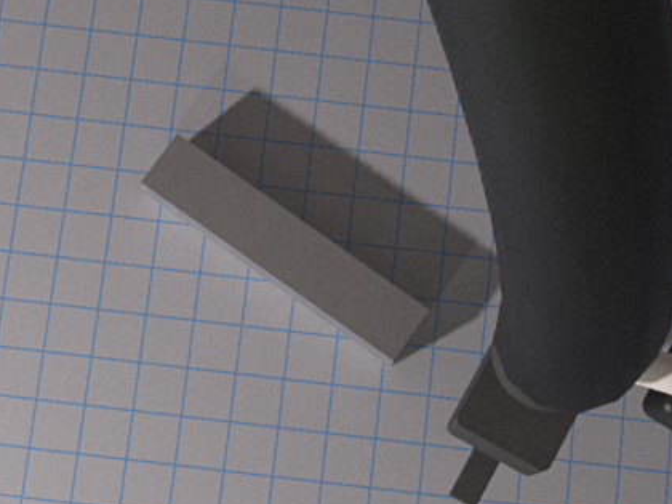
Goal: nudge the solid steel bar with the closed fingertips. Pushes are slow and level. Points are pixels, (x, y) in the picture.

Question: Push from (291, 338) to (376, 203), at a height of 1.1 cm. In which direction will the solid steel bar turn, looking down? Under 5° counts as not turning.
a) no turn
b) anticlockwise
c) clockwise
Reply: b
